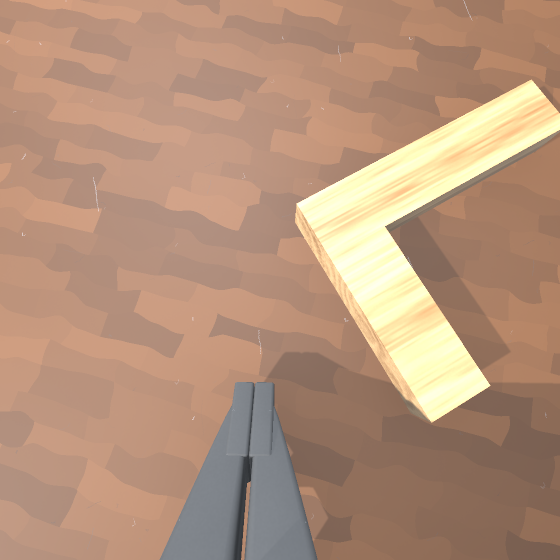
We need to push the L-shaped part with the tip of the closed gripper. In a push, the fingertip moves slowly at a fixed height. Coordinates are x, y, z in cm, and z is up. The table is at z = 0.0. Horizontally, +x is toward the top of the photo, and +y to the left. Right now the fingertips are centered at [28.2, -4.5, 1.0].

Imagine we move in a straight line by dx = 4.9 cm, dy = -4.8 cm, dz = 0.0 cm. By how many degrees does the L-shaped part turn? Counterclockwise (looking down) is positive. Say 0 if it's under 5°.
0

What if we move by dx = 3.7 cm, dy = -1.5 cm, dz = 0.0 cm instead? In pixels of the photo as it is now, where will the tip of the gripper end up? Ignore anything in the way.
[292, 302]

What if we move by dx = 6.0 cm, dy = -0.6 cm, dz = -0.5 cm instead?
[271, 253]

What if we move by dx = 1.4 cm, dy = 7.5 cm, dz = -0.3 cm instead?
[74, 359]

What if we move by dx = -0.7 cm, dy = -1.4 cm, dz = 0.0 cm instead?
[292, 417]
